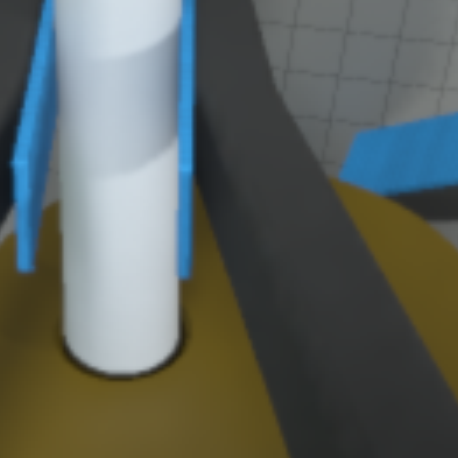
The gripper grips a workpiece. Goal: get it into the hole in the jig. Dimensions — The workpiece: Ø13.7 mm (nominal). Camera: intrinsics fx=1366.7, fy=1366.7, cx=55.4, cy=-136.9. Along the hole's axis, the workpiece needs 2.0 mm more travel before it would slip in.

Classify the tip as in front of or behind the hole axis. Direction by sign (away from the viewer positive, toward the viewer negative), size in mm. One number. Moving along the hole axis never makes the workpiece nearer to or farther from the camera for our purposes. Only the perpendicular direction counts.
-2.3
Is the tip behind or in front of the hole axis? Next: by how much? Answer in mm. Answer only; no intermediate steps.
In front, 2.3 mm
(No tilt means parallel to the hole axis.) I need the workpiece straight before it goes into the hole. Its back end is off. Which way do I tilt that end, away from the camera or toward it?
Away from the camera.
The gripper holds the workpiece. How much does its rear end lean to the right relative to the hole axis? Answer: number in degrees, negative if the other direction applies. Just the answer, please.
+3
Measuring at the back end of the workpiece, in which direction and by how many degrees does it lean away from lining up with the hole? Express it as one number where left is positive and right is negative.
-3°
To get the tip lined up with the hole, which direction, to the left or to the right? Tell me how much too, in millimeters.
Right, 0.2 mm
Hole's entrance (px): [122, 330]
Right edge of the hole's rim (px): [185, 325]
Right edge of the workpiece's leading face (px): [177, 328]
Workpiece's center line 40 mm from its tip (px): [118, 50]
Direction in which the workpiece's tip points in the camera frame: [0.03, 0.91, 0.41]
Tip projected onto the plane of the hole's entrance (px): [122, 343]
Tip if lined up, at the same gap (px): [121, 317]
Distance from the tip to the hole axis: 2.3 mm
